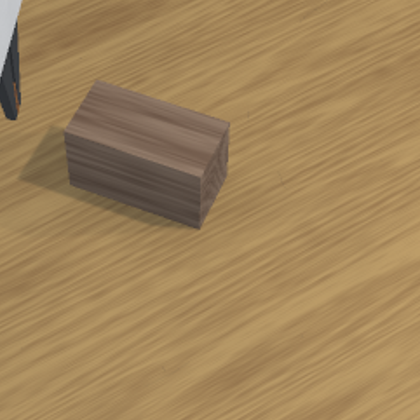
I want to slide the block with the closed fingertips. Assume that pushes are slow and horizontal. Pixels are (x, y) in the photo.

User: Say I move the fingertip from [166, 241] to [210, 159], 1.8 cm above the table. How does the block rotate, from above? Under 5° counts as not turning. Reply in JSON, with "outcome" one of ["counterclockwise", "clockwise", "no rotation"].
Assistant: {"outcome": "counterclockwise"}
